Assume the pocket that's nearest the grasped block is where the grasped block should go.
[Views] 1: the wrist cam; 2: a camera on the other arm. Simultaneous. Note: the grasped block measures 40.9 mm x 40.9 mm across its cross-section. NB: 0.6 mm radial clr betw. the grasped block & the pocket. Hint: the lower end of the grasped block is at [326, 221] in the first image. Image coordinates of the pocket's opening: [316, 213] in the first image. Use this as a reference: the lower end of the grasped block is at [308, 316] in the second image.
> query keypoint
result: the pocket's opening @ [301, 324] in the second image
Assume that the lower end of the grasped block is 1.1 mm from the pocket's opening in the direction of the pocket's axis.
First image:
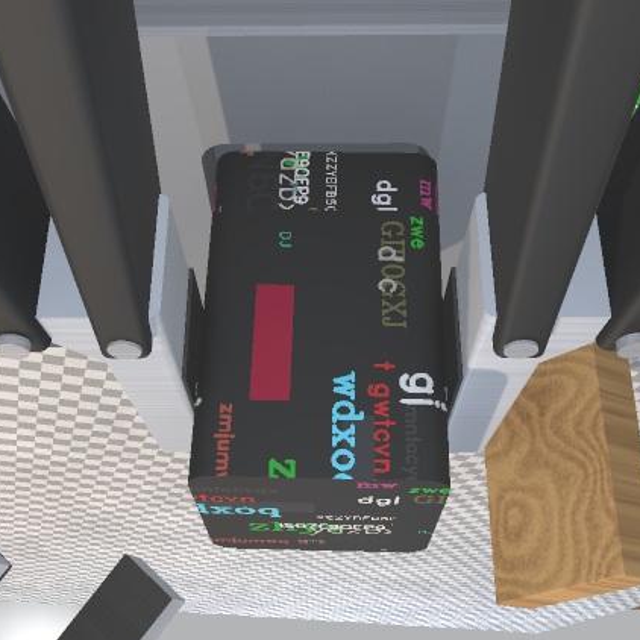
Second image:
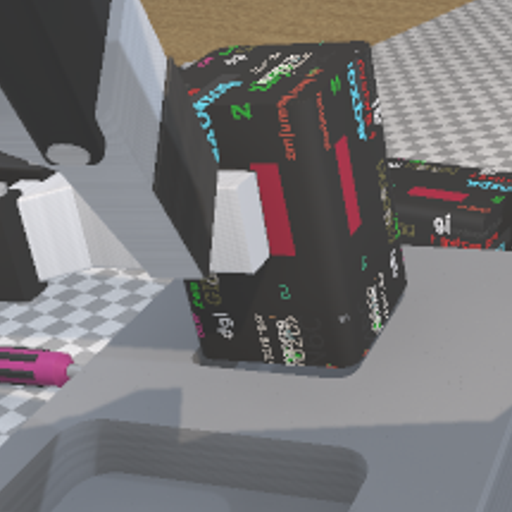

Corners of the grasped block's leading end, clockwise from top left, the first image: [213, 150], [440, 153], [417, 278], [234, 275]
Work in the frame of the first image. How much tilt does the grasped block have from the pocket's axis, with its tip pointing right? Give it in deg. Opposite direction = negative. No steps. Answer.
+1
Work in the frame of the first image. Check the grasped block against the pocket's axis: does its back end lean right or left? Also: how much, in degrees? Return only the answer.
Left, 1°
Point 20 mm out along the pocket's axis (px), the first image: [315, 299]
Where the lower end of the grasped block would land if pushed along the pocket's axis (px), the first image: [326, 216]
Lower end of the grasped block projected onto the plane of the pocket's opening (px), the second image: [308, 320]
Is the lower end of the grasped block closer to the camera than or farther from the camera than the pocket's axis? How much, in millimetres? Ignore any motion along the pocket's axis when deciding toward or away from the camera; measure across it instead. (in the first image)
Farther, 1.0 mm
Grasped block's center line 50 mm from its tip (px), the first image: [320, 450]
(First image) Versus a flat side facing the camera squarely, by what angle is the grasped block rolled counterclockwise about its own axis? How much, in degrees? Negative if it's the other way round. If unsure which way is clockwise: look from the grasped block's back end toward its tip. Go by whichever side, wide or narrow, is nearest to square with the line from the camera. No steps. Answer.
+1
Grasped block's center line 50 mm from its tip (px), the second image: [269, 126]
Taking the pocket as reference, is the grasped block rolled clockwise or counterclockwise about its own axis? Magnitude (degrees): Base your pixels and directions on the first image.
0°
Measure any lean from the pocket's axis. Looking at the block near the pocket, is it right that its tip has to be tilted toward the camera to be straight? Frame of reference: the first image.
Yes
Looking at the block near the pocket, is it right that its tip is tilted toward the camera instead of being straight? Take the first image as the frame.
No
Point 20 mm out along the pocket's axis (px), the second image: [289, 251]
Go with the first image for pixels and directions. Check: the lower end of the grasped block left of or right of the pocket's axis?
Right
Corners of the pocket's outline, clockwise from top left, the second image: [260, 278], [409, 288], [351, 380], [184, 364]
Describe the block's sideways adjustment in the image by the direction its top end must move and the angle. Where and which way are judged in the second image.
Right, 2°
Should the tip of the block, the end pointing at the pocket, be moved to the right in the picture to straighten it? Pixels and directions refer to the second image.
No
